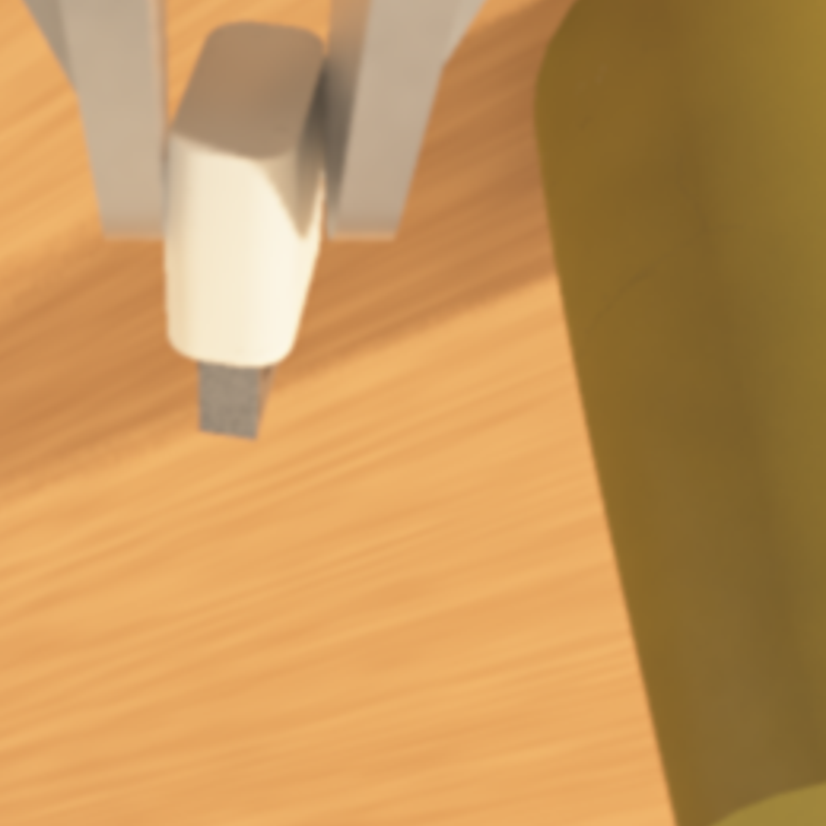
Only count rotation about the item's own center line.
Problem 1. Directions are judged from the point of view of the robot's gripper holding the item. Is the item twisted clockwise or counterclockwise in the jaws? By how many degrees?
clockwise, 12 deg
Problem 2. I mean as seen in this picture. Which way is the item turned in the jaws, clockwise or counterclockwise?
clockwise
